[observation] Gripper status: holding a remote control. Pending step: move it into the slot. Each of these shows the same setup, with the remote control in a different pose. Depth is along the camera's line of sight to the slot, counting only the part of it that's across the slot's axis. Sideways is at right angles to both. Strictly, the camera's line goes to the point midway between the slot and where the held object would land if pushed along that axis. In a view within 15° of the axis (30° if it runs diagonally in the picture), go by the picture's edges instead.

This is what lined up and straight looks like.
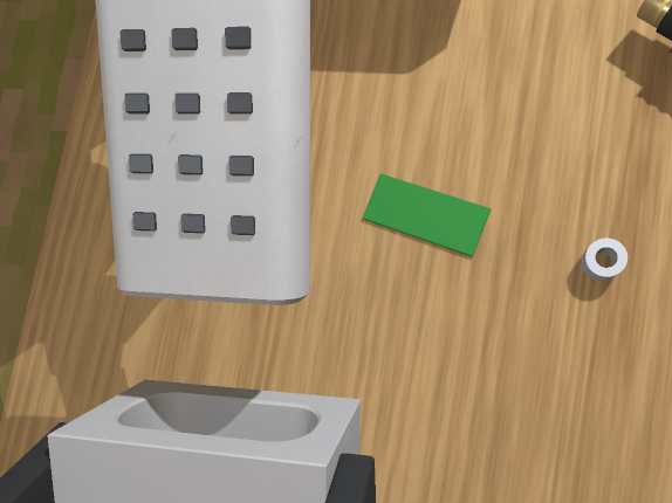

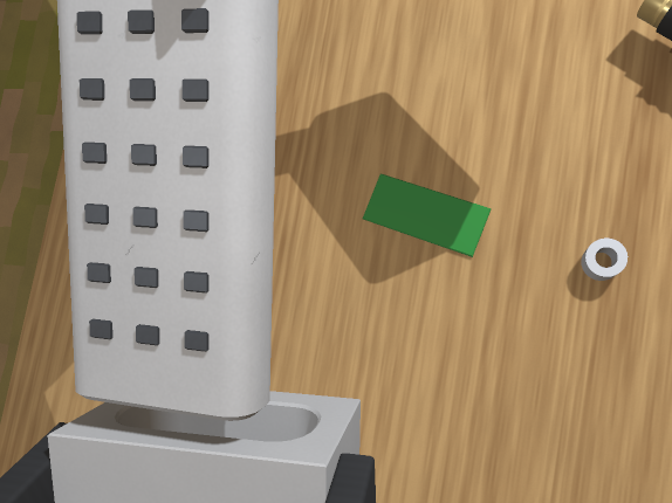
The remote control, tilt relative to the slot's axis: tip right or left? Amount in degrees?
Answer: left, 2°
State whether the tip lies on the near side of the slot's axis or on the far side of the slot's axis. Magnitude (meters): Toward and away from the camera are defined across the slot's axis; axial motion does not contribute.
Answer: near side, 0.0042 m
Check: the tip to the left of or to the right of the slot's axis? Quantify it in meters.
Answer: left, 0.0100 m
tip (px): [173, 399]
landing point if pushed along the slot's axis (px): [174, 427]

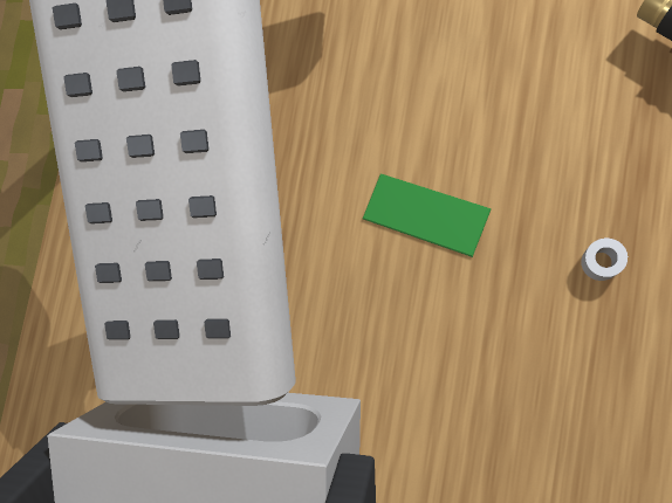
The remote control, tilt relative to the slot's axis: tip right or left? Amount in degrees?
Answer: right, 4°
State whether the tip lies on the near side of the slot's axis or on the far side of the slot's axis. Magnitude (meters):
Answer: near side, 0.0072 m
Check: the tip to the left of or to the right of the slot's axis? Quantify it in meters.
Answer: left, 0.0045 m
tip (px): [198, 393]
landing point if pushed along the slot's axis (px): [199, 429]

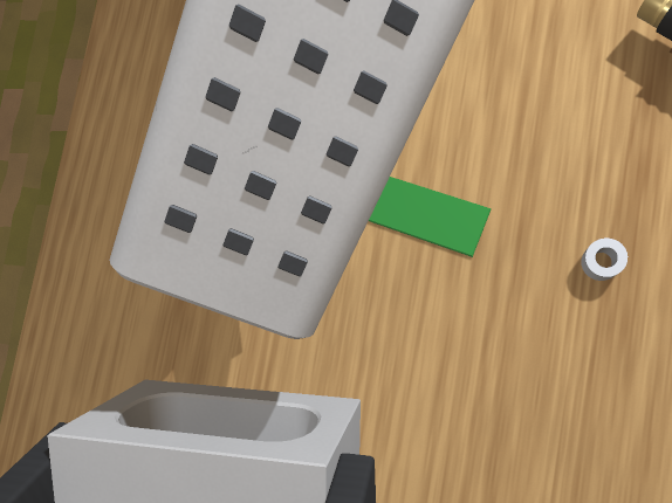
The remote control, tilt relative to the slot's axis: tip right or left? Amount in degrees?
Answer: left, 20°
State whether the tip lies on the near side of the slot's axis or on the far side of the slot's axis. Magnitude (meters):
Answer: near side, 0.0076 m
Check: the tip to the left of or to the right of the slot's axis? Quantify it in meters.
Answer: right, 0.0007 m
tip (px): [218, 298]
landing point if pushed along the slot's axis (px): [222, 427]

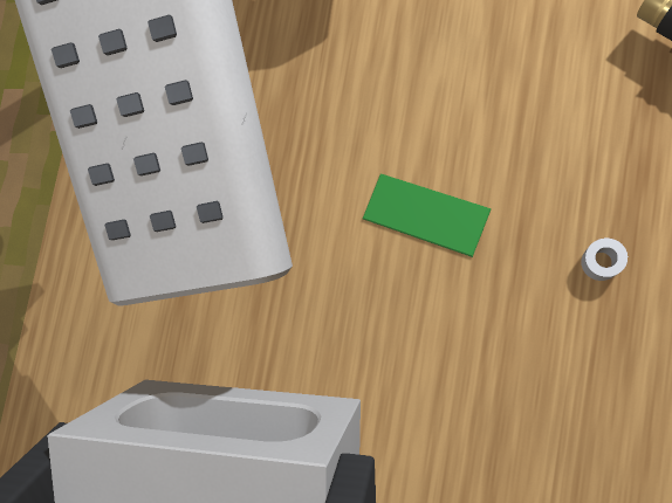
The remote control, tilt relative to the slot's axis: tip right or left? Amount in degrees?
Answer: right, 12°
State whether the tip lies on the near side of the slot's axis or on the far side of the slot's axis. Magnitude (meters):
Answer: far side, 0.0033 m
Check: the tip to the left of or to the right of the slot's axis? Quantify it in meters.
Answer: left, 0.0027 m
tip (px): [202, 288]
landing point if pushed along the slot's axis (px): [207, 410]

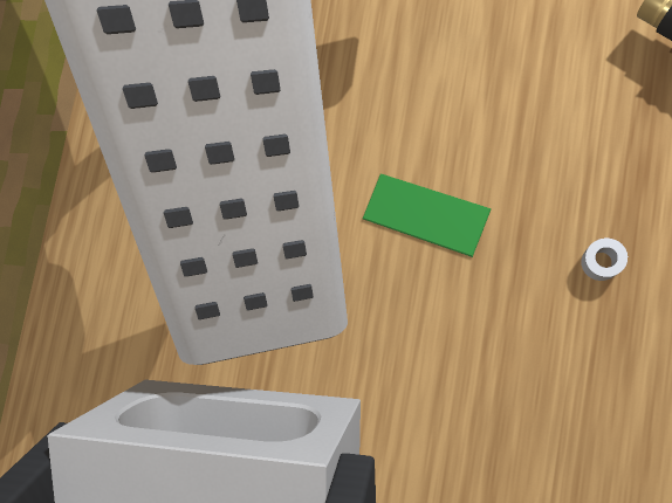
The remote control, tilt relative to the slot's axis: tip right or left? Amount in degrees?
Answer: right, 10°
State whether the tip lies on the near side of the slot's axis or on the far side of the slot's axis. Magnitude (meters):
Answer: far side, 0.0132 m
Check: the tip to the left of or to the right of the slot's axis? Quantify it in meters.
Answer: right, 0.0121 m
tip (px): [266, 336]
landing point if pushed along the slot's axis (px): [267, 390]
